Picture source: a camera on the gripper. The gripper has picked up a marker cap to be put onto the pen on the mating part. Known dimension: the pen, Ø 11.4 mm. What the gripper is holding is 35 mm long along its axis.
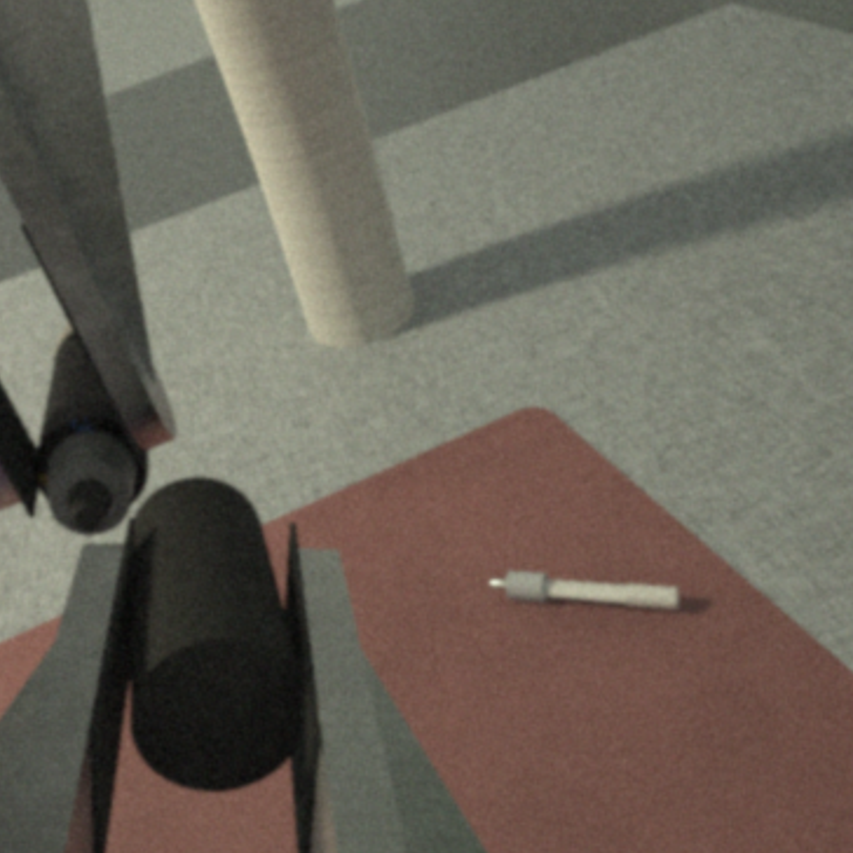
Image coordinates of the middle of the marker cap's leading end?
(196, 537)
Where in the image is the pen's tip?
(88, 519)
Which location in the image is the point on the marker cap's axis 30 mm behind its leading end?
(215, 683)
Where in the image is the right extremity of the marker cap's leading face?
(261, 535)
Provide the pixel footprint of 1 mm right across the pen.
8.4
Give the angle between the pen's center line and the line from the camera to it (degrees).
28.7°
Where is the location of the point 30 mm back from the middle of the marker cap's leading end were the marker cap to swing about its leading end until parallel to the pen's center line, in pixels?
(213, 700)
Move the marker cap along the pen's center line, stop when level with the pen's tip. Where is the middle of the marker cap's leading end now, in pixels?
(194, 517)
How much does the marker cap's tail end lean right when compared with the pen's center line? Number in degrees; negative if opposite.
0.2
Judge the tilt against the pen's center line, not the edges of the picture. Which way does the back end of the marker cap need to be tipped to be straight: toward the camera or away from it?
The back end needs to be tipped away from the camera.
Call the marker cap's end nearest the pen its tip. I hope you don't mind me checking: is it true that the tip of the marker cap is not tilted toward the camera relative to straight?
Yes
